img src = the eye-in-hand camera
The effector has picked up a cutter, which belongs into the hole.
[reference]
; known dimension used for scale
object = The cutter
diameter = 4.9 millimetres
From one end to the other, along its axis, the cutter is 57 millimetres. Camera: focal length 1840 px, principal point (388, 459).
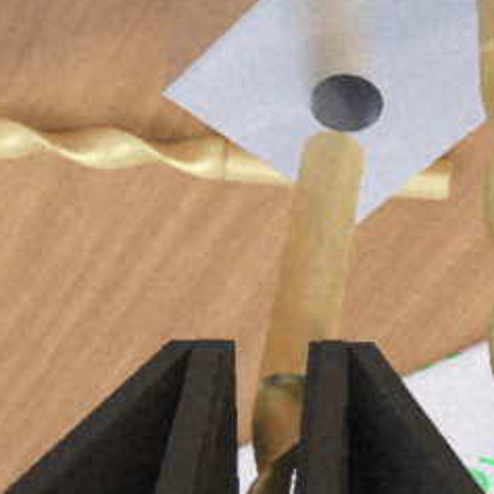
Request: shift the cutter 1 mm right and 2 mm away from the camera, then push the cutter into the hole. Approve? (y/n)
No. That move goes the wrong way. Tilt the cutter's rear end 5 degrees right, pivoting on its leading end. Move the cutter 1 mm right and 2 mm toward the camera. Then slide it straight in.

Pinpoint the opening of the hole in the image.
(346, 103)

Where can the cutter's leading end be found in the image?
(334, 151)

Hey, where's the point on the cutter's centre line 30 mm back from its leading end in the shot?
(281, 448)

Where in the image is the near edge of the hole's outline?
(347, 74)

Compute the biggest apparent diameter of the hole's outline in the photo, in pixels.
74 px

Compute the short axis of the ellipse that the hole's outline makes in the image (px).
58 px

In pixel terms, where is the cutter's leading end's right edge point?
(359, 153)

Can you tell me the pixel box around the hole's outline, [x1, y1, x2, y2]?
[309, 74, 383, 132]

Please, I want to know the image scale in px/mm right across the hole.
13.0

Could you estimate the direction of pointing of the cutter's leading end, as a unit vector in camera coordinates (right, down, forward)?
[0.10, -0.77, 0.64]

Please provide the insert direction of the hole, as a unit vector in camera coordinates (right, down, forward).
[0.01, -0.77, 0.64]

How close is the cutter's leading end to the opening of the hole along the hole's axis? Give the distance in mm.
3 mm

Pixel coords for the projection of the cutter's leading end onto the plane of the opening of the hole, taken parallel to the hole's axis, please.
(335, 124)

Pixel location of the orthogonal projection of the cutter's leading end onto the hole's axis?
(345, 130)
